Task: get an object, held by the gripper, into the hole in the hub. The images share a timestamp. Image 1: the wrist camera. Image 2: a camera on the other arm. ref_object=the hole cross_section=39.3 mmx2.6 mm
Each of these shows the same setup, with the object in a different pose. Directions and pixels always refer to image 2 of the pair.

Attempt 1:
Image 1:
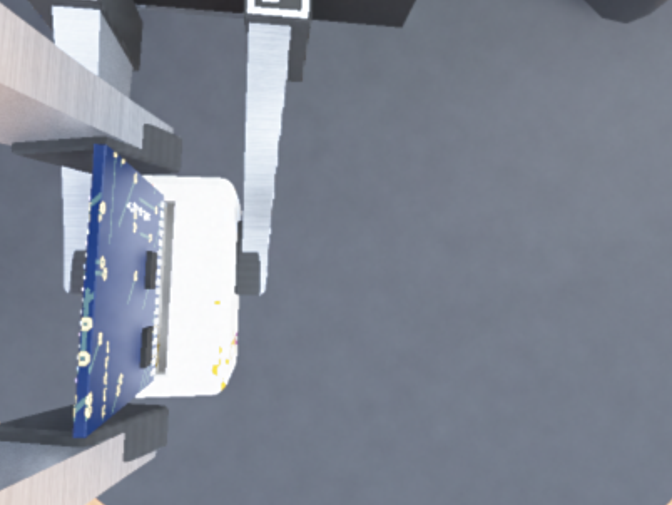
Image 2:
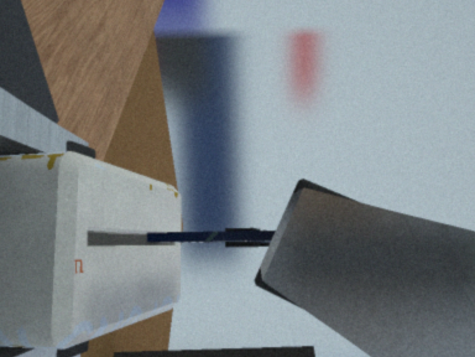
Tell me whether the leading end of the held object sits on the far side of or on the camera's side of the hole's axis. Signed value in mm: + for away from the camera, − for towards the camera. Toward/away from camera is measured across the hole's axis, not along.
0
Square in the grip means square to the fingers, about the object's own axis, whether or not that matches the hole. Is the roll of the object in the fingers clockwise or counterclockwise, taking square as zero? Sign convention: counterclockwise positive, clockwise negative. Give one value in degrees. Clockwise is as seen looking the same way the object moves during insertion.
0.0
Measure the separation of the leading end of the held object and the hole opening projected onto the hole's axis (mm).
10 mm

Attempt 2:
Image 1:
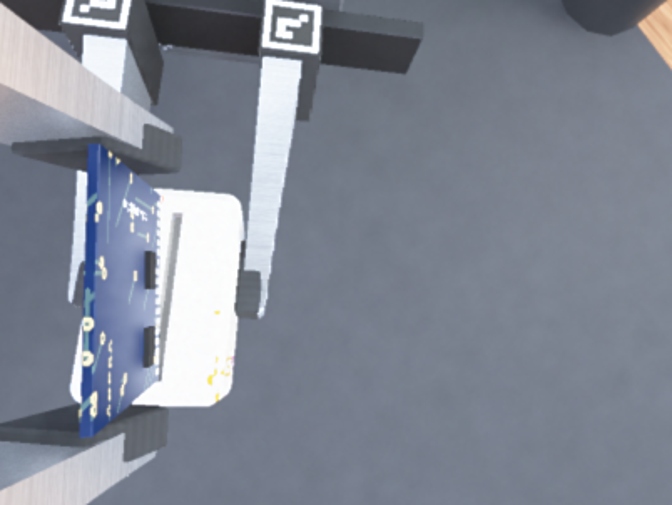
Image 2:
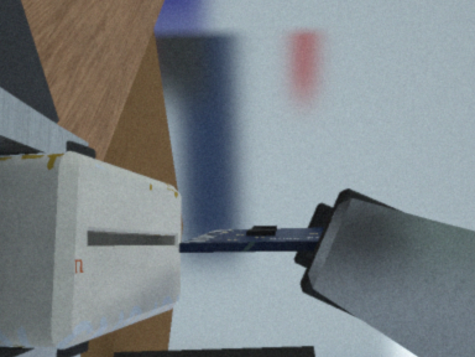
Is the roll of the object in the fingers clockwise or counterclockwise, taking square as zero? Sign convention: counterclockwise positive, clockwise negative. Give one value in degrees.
2.3
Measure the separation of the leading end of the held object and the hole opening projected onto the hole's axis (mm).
13 mm
